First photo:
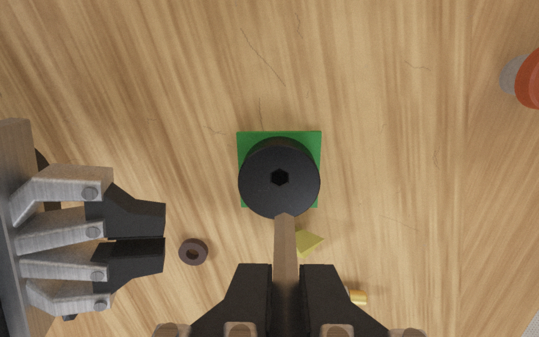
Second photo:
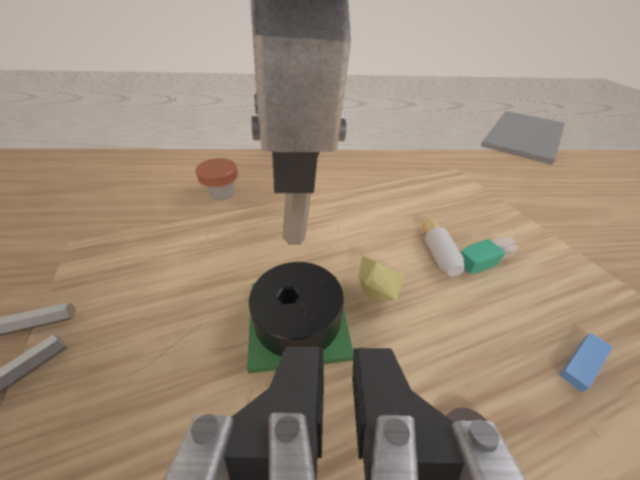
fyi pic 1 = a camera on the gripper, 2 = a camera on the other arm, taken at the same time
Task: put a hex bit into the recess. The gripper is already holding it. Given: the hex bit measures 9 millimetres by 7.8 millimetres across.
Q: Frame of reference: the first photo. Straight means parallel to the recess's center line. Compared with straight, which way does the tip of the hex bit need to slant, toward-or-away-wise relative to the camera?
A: Away from the camera

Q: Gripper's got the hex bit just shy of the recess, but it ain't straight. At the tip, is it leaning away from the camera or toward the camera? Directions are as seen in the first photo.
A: Toward

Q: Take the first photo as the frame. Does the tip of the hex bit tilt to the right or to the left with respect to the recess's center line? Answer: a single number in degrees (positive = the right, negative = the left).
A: 0

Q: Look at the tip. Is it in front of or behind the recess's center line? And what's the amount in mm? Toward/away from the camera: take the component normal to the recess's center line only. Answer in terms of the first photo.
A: Behind, 4 mm

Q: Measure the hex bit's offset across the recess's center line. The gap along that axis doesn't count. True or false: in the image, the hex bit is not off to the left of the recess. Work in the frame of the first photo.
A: True

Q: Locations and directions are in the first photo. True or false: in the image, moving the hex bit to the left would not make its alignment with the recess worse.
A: True

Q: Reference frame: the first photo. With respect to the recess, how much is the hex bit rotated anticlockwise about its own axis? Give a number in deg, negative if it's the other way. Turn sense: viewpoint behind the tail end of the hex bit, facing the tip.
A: 0
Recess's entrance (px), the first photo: (279, 178)
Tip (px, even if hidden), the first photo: (284, 220)
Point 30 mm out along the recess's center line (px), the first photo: (279, 207)
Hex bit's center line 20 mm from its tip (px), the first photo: (285, 258)
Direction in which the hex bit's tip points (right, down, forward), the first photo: [0.04, -0.47, 0.88]
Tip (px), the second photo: (293, 239)
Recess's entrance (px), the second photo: (288, 295)
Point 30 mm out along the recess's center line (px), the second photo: (284, 249)
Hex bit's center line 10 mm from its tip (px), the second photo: (295, 218)
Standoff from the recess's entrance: 33 mm
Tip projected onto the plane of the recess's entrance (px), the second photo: (296, 291)
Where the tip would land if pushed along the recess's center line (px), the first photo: (283, 185)
